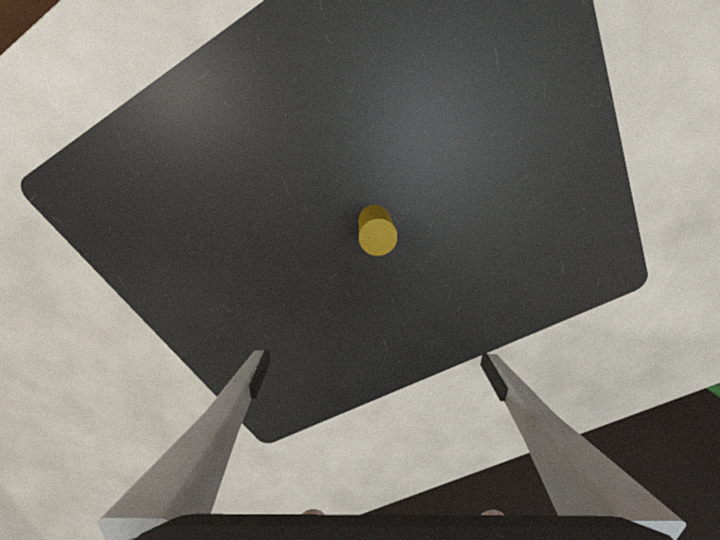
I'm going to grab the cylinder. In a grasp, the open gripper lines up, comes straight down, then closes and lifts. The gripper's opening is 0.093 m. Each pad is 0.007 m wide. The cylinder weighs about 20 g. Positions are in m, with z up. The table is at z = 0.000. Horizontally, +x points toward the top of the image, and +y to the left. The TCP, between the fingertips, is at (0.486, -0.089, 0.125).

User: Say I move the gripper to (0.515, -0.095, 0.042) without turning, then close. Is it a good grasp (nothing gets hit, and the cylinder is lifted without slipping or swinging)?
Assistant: Yes

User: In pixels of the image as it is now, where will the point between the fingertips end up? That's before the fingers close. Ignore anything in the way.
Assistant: (378, 239)

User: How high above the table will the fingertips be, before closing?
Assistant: 0.042 m
